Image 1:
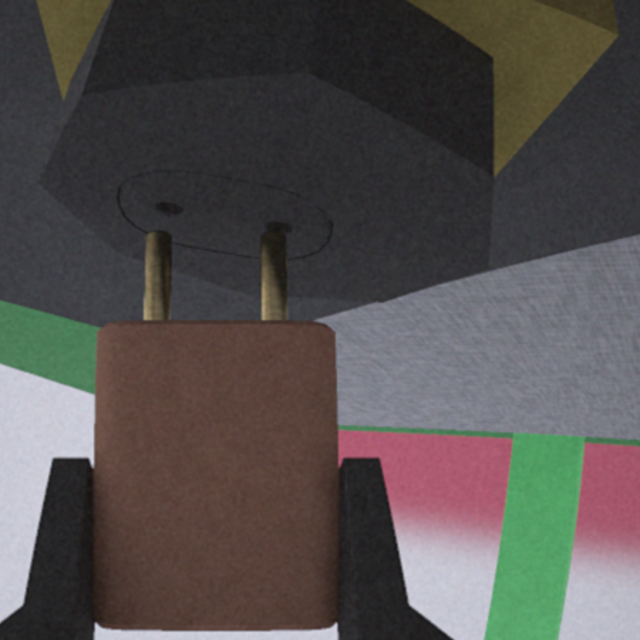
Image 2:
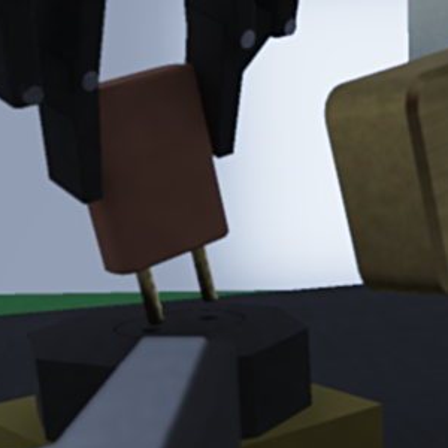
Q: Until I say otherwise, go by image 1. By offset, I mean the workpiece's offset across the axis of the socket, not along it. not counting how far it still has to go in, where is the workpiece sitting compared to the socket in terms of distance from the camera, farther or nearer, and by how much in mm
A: nearer, 1.1 mm
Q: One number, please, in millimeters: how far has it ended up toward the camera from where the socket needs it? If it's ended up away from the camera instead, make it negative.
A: +1.1 mm
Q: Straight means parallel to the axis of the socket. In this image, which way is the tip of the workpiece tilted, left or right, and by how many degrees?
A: Left, 10 degrees
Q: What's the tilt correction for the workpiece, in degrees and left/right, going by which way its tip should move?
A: 10° right
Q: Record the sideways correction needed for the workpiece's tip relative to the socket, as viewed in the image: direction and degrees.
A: Right, 10°
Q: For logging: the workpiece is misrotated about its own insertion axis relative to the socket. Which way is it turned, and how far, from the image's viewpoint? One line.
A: counterclockwise 3 degrees
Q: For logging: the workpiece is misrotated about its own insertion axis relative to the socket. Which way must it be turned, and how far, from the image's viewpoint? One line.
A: clockwise 3 degrees
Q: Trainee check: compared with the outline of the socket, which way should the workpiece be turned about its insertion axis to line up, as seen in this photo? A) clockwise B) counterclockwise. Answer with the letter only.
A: A
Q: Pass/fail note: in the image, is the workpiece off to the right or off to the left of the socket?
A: Off to the left
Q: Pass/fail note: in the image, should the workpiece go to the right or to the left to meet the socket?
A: To the right
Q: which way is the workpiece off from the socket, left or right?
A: left
